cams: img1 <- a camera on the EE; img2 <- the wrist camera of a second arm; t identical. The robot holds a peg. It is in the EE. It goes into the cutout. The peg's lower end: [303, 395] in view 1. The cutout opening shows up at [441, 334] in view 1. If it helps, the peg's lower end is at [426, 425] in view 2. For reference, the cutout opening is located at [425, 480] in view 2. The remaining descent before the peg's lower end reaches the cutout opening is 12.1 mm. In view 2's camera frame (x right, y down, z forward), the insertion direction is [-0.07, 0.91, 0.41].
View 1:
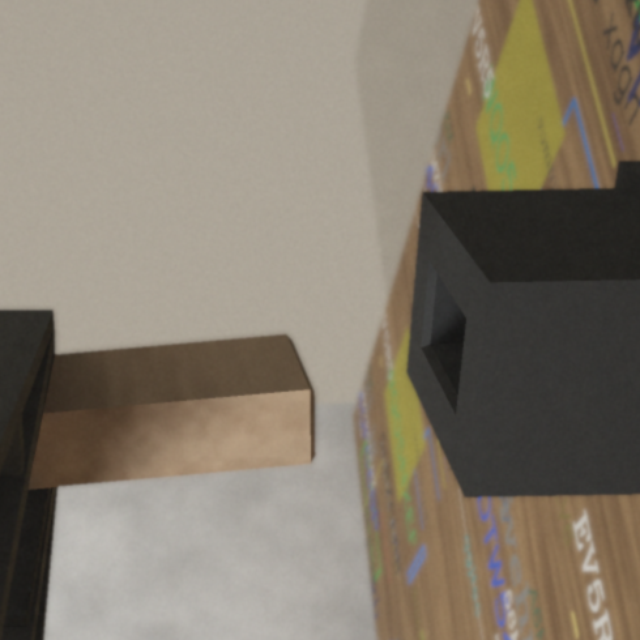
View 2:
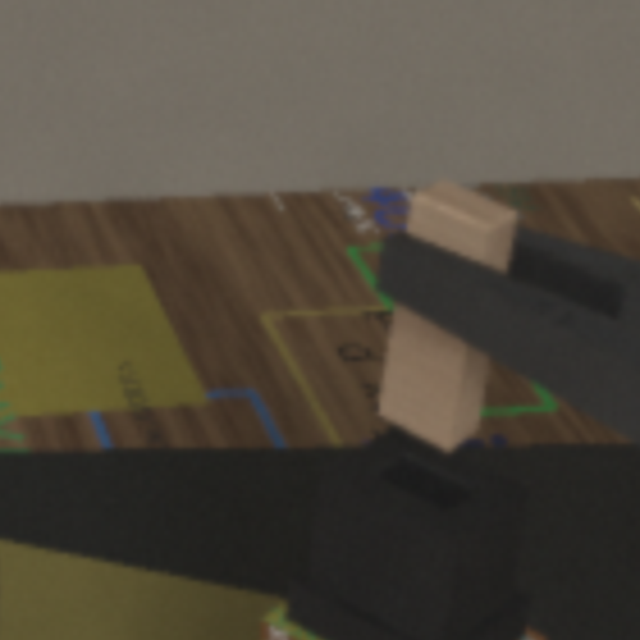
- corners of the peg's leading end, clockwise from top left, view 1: [292, 340], [315, 391], [315, 455], [294, 399]
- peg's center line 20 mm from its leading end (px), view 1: [78, 415]
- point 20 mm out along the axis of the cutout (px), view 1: [213, 338]
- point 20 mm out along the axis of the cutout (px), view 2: [442, 359]
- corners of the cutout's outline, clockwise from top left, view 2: [375, 472], [405, 453], [475, 488], [446, 508]
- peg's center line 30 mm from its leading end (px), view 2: [458, 240]
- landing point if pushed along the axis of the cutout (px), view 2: [416, 498]
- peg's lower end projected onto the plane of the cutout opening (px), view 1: [441, 393]

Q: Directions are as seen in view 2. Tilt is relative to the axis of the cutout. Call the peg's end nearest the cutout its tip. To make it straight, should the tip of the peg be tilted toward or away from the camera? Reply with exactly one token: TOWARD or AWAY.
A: TOWARD

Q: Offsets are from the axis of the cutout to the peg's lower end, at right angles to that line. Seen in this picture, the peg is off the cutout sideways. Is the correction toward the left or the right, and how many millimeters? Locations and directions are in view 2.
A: Toward the right, 1 mm

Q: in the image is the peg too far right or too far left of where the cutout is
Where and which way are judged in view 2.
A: too far left

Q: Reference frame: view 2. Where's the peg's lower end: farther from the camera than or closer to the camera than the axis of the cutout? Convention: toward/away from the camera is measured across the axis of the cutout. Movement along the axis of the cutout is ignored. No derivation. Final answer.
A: closer

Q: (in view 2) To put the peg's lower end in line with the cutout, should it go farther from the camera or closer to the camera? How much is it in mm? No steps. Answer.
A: farther, 5 mm

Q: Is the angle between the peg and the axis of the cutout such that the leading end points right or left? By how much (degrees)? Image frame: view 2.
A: left, 1 degree

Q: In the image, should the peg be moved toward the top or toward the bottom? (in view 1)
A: Top
